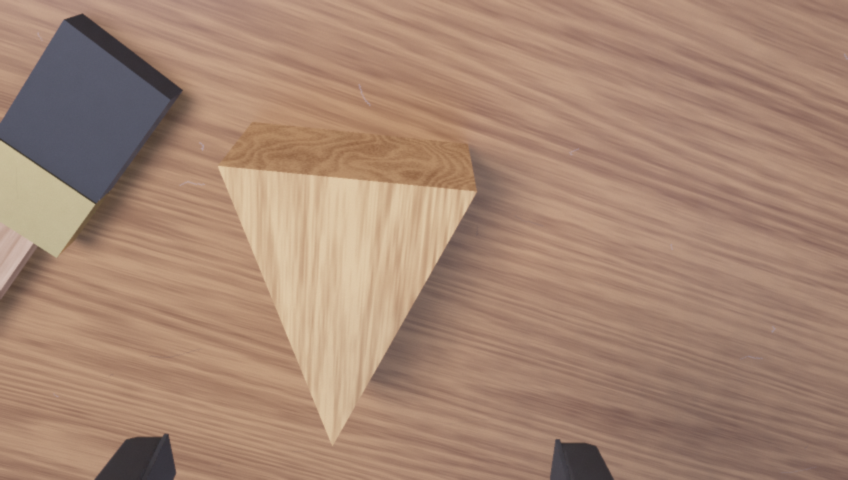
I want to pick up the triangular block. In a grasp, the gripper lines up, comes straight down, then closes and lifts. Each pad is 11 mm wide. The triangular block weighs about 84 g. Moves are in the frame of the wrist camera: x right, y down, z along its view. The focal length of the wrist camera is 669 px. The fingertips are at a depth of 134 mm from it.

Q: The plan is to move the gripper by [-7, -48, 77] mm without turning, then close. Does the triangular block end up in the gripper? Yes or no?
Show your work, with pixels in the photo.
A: Open fingertips: [243, 222] and [485, 226]
Their height above the table: 20 mm
Way in: clear.
The fingers overlap it by 20 mm from their tips.
Width at the pads: 57 mm
Once gripped, the pads press on it about 20° from head-on.
Weight: about 84 g
Center of mass: [349, 249], 9 mm horizontally from the middle of where it's gripped
The pads can hold that.
Answer: Yes

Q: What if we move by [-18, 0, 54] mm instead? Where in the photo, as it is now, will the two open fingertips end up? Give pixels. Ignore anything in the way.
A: [179, 392] and [450, 396]

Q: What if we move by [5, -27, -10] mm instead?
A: [180, 326] and [590, 333]

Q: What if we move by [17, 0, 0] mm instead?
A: [259, 453] and [638, 458]

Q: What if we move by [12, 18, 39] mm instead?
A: [277, 474] and [571, 478]

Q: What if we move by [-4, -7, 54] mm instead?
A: [232, 365] and [502, 369]

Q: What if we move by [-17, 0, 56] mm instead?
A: [188, 390] and [456, 394]
